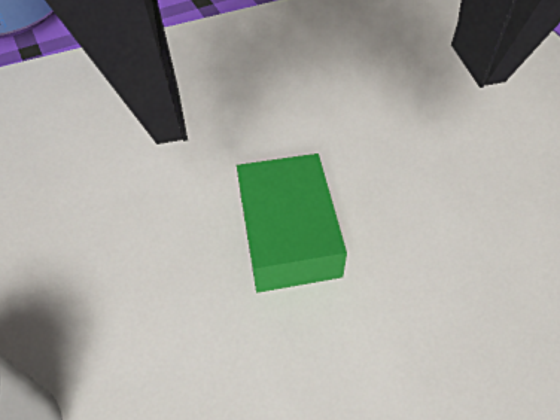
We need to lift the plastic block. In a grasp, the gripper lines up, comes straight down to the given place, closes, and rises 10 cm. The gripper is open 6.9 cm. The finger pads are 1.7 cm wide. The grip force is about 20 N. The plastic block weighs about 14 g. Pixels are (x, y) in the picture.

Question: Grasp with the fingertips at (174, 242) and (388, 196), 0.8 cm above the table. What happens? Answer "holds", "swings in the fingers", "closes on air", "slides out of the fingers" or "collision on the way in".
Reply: holds
